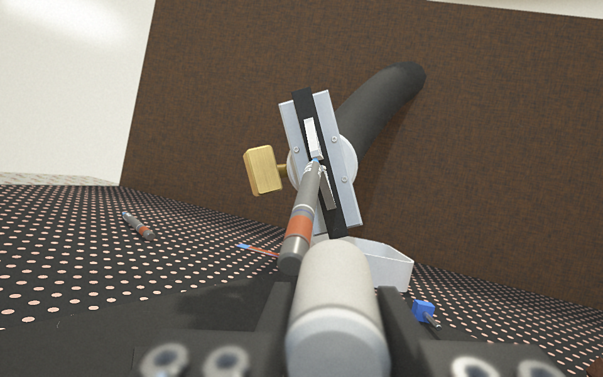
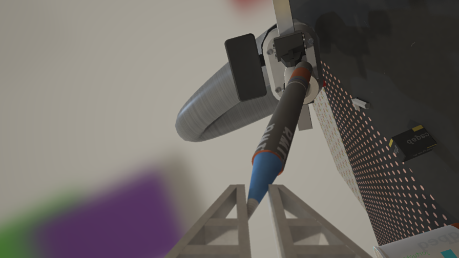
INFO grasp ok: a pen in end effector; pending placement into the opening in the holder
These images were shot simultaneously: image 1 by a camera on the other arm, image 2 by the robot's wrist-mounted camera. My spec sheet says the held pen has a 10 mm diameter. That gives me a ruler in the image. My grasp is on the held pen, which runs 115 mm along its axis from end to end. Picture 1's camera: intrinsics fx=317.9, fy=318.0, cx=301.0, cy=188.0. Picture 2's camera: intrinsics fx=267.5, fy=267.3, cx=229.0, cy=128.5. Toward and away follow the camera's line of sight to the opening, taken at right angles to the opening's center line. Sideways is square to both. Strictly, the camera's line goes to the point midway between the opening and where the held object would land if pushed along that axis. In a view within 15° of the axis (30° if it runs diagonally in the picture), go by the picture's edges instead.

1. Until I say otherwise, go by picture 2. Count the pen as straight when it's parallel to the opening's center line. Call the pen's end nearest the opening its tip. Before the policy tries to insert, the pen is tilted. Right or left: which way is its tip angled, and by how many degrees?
Right, 11 degrees
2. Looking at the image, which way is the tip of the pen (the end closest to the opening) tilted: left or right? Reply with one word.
right
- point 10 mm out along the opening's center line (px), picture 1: x=334, y=256
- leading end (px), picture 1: x=291, y=266
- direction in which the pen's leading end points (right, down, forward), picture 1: [-0.11, 0.40, -0.91]
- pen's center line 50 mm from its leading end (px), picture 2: x=290, y=104
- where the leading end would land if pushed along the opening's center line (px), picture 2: x=302, y=66
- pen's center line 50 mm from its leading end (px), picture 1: x=306, y=200
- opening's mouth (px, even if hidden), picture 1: x=334, y=271
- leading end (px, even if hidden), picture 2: x=303, y=69
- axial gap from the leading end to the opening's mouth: 7 mm
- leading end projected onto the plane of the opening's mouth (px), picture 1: x=288, y=277
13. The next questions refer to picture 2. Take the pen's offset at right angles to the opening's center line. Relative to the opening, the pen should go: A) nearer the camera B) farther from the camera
B
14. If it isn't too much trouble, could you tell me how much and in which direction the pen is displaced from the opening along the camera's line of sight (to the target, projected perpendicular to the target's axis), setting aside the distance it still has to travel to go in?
14 mm toward the camera
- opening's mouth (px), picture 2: x=302, y=89
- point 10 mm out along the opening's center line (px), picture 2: x=303, y=94
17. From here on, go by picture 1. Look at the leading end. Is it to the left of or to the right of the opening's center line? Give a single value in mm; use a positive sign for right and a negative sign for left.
-14
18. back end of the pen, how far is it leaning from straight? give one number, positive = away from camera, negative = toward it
-11°
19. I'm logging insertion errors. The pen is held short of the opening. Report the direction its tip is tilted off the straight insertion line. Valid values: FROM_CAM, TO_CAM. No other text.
FROM_CAM
